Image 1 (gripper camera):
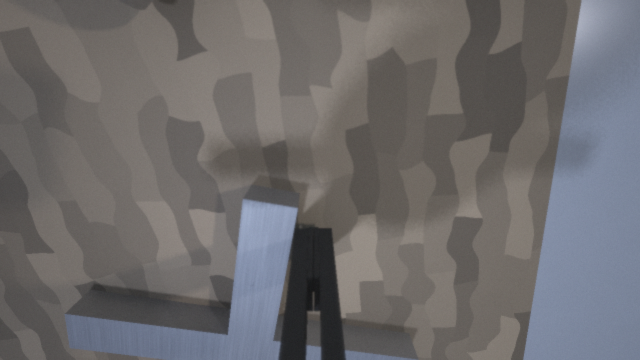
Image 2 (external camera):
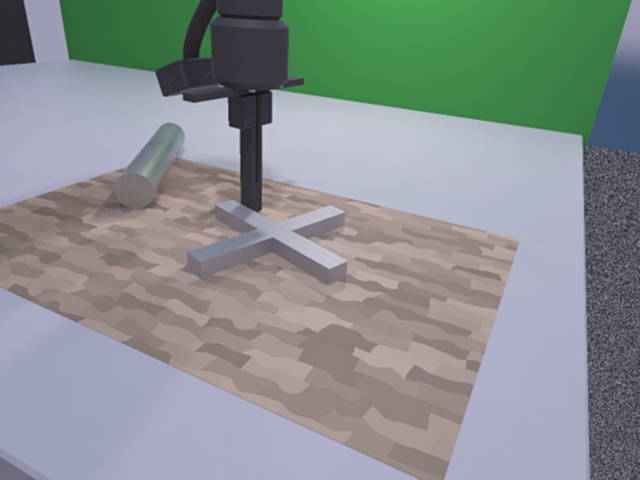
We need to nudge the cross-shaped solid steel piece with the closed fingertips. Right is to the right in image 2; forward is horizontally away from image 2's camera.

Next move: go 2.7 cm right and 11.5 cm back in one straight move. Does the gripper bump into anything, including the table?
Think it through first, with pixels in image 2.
Path of the gripper's tip: (251, 211) to (269, 279)
Height above the table: 0.6 cm to 0.6 cm
After 0.1 cm, a finger hits the cross-shaped solid steel piece at (240, 210).
Answer: Yes
